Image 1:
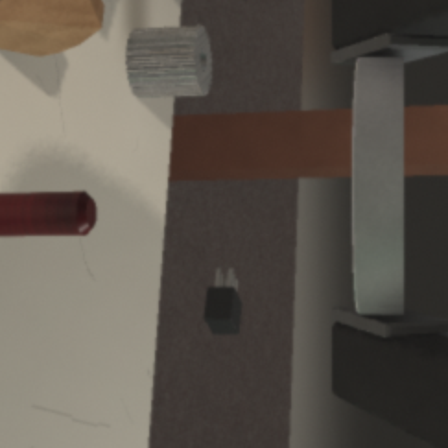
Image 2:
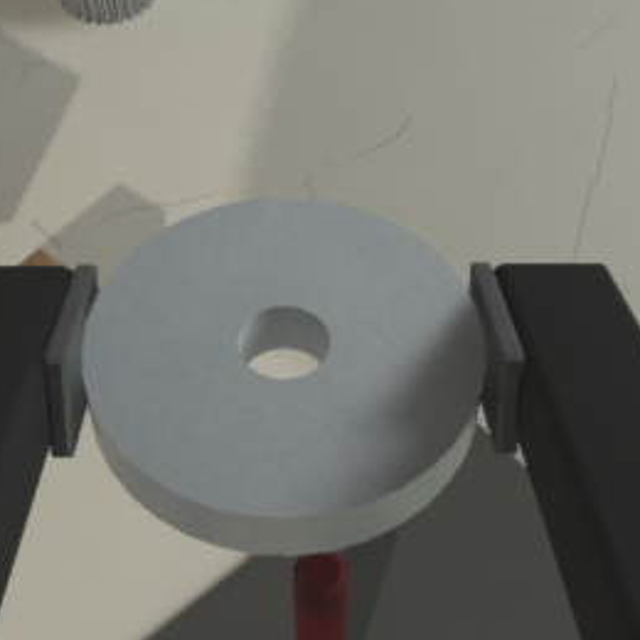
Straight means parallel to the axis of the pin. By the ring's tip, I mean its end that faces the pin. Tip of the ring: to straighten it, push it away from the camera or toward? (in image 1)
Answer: Away
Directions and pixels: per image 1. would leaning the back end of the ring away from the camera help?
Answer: no
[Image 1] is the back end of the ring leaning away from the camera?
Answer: yes
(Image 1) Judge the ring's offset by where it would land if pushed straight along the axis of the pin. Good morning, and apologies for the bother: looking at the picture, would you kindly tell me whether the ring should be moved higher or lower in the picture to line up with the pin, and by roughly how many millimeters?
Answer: Lower, by 3.5 mm
